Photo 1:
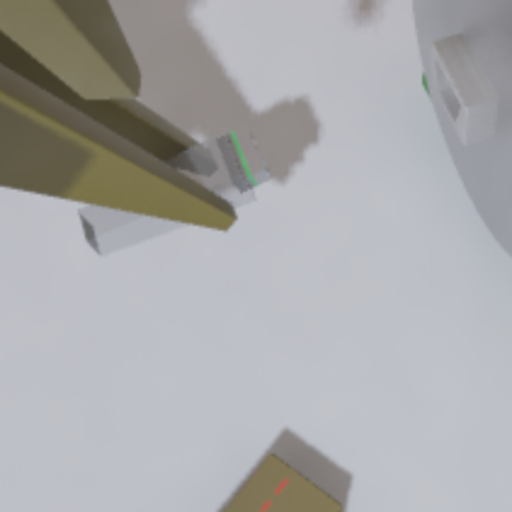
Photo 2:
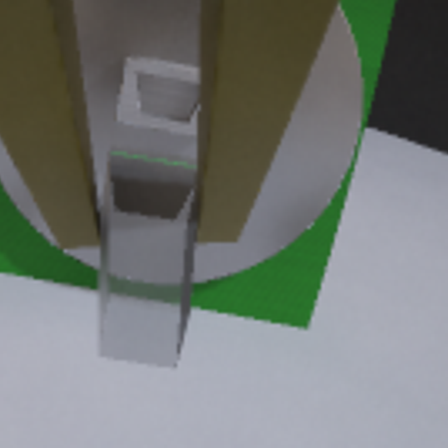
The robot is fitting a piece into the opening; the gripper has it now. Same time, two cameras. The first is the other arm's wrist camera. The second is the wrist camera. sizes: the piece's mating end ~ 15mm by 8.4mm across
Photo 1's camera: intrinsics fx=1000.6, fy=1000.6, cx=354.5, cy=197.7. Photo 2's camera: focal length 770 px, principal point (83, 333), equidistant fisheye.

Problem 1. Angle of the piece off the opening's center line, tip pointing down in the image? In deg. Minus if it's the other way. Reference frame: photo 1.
-7
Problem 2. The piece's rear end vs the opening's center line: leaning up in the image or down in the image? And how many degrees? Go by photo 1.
Down, 7°
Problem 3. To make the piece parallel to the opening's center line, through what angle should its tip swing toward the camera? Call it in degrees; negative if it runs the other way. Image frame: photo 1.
-8
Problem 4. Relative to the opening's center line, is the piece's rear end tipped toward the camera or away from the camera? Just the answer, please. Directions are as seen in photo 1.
Away
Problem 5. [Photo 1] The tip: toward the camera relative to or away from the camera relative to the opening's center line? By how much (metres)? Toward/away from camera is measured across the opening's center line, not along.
Away, 0.0067 m
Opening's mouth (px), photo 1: (447, 94)
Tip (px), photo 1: (260, 155)
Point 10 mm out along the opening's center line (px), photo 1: (410, 105)
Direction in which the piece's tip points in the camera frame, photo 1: [0.91, -0.42, 0.01]
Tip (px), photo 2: (150, 171)
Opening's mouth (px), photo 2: (168, 99)
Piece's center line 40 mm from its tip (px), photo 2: (144, 302)
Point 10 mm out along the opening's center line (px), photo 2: (169, 106)
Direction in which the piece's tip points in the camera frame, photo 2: [0.09, -0.60, 0.79]
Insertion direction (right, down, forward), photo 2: [0.08, -0.44, 0.89]
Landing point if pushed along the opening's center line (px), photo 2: (149, 120)
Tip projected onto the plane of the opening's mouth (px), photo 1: (441, 99)
